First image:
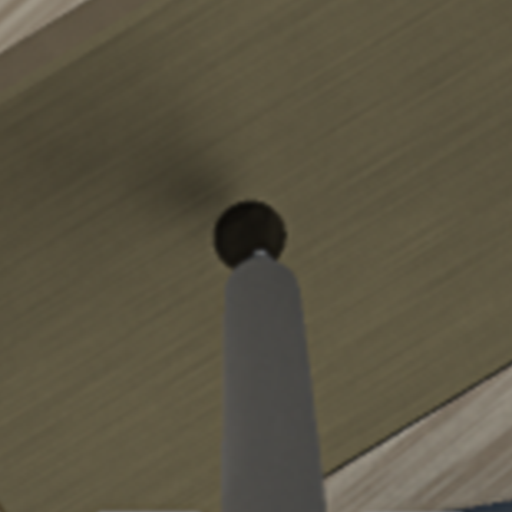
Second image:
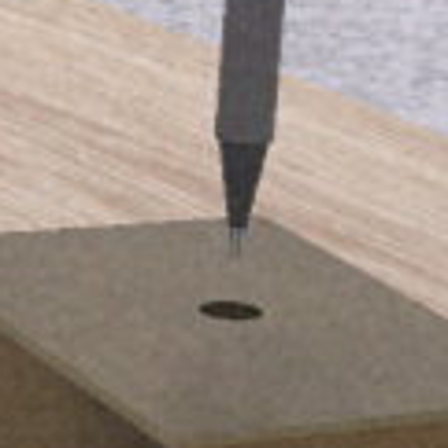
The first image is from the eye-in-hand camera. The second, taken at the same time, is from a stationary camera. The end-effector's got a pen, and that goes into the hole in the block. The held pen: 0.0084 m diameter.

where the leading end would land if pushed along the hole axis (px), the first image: (249, 237)
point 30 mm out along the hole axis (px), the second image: (246, 105)
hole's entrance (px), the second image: (231, 310)
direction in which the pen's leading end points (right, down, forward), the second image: [-0.09, 0.99, 0.13]
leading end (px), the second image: (235, 258)
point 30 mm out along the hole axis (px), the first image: (294, 309)
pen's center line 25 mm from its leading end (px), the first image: (263, 318)
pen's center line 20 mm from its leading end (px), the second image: (245, 117)
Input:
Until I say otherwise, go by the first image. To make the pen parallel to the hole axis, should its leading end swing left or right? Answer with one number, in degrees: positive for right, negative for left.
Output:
-9
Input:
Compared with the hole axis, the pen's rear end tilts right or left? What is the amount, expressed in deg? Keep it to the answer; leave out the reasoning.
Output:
9° left
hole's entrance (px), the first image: (249, 237)
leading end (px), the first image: (260, 254)
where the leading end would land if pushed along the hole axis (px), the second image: (231, 310)
